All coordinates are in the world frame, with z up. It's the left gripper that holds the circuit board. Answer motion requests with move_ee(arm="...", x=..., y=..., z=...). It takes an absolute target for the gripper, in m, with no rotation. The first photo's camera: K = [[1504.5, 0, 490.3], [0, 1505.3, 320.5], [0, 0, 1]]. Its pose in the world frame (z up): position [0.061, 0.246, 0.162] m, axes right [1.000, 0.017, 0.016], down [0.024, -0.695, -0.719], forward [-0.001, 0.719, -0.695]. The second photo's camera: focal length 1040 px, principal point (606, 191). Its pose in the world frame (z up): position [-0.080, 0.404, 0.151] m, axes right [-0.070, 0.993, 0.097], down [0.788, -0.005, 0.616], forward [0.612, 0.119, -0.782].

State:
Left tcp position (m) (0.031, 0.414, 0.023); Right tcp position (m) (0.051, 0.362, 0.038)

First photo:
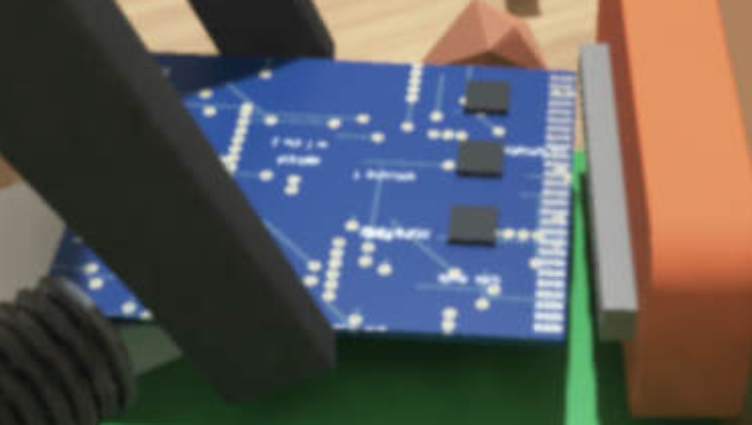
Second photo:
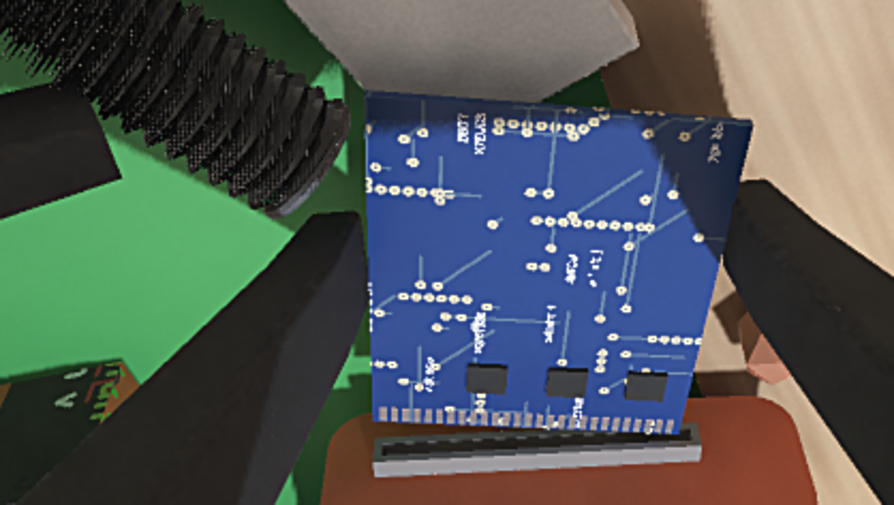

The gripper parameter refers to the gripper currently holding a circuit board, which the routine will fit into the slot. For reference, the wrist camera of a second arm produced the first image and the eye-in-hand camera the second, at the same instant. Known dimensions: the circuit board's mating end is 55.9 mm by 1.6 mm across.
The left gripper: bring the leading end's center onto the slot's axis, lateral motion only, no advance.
move_ee(arm="left", x=0.031, y=0.416, z=0.025)
